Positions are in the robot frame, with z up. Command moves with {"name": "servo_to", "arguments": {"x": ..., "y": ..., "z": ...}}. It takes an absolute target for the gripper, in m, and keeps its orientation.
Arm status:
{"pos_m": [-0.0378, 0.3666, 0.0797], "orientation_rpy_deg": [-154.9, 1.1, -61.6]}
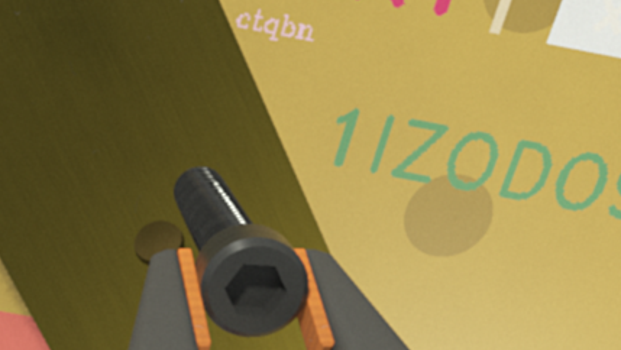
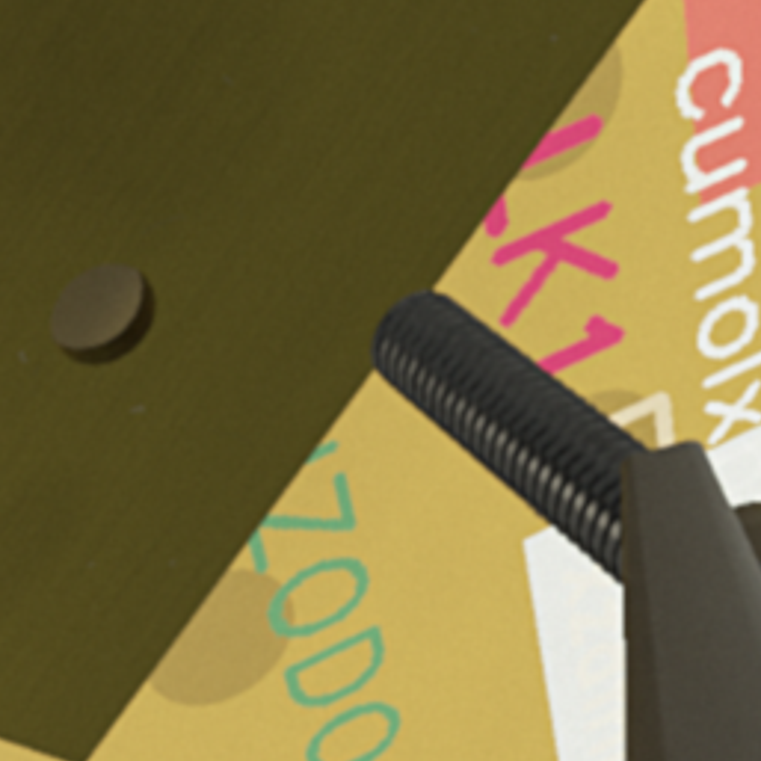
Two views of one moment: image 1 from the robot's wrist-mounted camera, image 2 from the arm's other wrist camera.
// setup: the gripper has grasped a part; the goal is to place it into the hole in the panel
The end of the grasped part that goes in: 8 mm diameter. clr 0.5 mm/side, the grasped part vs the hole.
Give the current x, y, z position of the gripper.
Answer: [-0.0378, 0.3666, 0.0797]
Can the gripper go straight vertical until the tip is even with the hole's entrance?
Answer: {"name": "servo_to", "arguments": {"x": -0.0378, "y": 0.3666, "z": 0.0587}}
